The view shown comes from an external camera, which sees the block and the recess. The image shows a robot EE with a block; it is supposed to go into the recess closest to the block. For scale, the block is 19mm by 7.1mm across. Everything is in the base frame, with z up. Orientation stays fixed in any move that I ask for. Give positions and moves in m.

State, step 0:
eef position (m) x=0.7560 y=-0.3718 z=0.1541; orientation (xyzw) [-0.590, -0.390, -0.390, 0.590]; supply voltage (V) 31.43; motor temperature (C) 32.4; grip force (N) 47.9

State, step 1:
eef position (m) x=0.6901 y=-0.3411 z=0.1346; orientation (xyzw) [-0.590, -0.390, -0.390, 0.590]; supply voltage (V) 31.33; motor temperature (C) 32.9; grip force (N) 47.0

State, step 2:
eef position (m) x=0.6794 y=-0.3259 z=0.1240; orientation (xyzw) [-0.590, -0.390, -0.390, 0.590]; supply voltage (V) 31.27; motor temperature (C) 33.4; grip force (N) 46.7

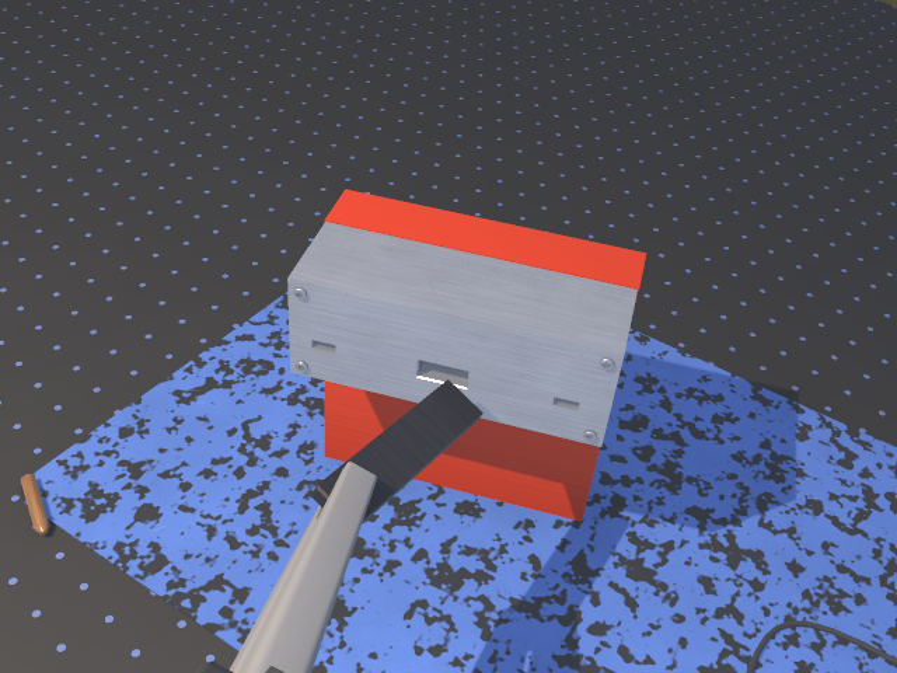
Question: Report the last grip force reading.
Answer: 46.7 N

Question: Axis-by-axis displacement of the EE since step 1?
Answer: x=-0.0107 y=0.0152 z=-0.0106

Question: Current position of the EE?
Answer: x=0.6794 y=-0.3259 z=0.1240
